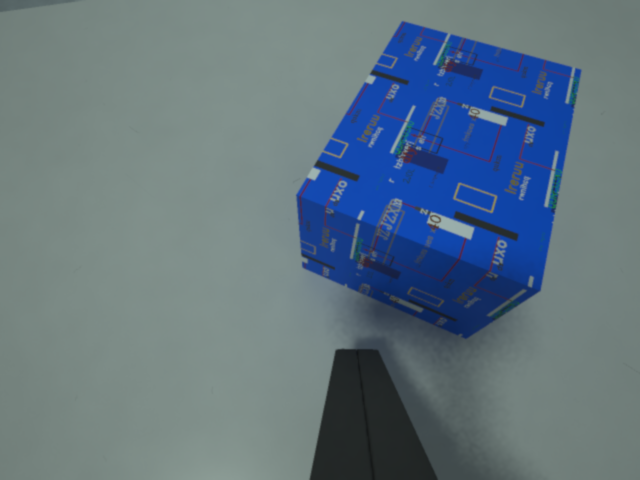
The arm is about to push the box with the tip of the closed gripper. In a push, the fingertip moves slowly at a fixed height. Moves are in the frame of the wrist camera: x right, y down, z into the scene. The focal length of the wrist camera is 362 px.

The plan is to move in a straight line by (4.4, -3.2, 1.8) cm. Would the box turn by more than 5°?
Yes

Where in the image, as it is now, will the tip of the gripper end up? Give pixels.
(467, 258)
